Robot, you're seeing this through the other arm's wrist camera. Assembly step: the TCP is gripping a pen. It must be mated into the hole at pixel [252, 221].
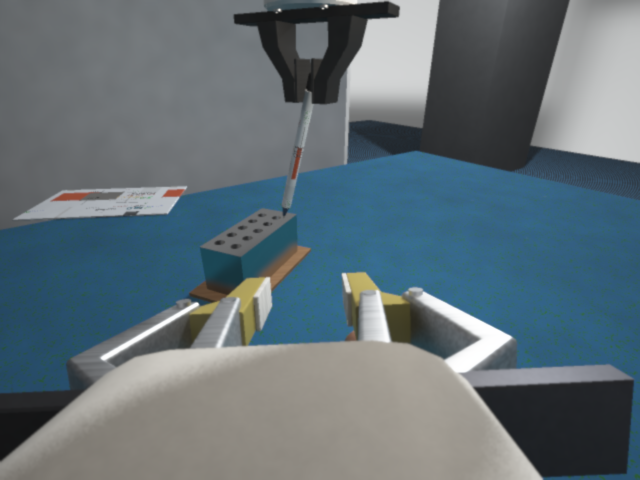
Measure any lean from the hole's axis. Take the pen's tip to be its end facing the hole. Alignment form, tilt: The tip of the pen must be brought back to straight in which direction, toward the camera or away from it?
The tip must be brought back 10° toward the camera.

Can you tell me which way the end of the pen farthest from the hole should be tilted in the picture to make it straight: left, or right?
Left

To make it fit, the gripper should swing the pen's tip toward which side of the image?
Right

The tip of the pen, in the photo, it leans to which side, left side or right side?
left

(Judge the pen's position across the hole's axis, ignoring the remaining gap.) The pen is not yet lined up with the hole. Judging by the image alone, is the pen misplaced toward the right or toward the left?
Toward the right

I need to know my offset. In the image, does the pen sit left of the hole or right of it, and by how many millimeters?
Right of it, 27.6 mm

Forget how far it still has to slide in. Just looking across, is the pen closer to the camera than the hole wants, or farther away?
closer

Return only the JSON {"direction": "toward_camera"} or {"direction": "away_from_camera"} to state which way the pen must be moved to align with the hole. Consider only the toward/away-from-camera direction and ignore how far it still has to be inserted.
{"direction": "away_from_camera"}

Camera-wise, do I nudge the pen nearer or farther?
farther
